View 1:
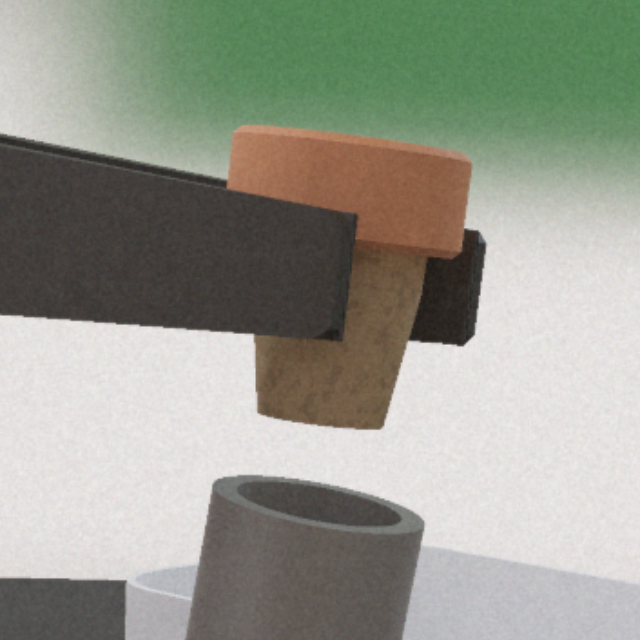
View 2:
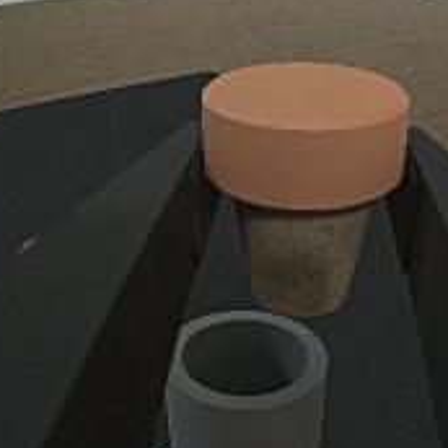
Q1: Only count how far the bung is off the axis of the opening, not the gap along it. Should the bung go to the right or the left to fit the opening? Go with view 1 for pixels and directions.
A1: It should go to the right.
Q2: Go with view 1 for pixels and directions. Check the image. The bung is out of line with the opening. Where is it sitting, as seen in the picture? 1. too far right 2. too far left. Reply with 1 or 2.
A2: 2
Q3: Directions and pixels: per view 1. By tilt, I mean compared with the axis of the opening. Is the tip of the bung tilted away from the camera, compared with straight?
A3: No
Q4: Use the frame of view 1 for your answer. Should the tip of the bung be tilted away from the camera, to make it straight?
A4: Yes
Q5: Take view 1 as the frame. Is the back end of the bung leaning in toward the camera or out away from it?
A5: away
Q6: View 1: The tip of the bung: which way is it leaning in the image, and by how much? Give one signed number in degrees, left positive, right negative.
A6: -4°
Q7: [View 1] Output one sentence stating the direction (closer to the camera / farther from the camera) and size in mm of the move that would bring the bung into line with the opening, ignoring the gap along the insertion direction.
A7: Move it 10 mm farther from the camera.
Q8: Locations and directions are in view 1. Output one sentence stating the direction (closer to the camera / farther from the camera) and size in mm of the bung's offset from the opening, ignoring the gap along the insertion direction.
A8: The bung is 10 mm closer to the camera.
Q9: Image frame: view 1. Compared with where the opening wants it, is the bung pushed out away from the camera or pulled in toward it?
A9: Pulled in
